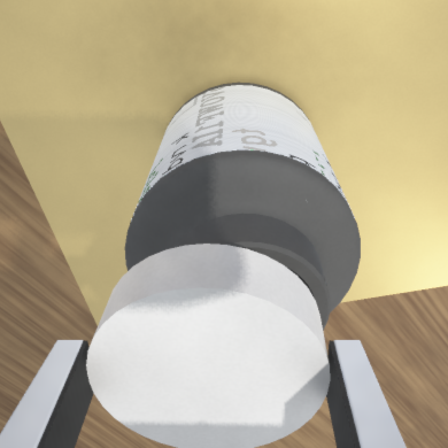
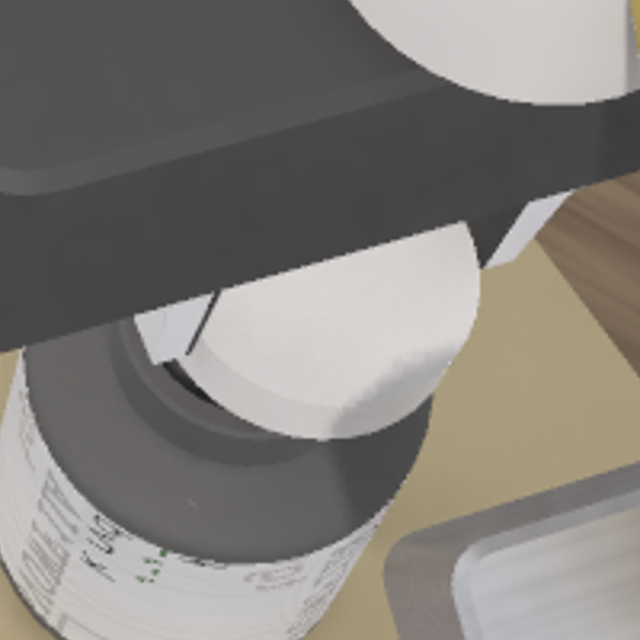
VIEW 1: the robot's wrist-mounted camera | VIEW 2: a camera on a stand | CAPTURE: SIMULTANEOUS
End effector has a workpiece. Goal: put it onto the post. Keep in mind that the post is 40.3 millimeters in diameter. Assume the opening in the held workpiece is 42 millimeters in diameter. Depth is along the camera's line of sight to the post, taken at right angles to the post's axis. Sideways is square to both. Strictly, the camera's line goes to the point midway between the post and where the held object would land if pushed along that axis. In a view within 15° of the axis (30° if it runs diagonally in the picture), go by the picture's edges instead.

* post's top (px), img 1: [245, 313]
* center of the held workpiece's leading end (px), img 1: [213, 328]
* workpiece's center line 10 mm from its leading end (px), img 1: [209, 371]
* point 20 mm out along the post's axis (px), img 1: [248, 398]
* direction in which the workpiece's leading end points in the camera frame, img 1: [0.02, -0.41, 0.91]
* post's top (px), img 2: [250, 314]
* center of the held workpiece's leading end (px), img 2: [306, 297]
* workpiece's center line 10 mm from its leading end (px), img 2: [321, 267]
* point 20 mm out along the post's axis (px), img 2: [274, 256]
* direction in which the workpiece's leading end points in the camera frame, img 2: [-0.09, 0.51, 0.86]
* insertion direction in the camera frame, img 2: [-0.05, 0.49, 0.87]
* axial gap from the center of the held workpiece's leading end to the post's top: 5.8 mm
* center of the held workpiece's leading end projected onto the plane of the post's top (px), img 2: [298, 313]
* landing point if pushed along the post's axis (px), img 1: [214, 307]

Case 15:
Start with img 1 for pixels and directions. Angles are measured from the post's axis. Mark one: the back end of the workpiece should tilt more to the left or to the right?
right

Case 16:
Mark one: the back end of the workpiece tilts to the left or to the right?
left

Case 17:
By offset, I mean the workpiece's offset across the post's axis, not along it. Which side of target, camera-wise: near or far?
Near.

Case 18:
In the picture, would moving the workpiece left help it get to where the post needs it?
No

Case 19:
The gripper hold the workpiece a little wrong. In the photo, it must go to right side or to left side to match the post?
Right side

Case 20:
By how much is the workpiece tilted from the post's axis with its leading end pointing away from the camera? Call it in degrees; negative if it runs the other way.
-1

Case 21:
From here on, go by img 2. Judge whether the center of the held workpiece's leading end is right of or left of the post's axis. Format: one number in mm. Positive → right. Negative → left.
+6.6

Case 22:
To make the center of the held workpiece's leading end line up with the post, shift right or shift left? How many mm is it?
left, 6.6 mm
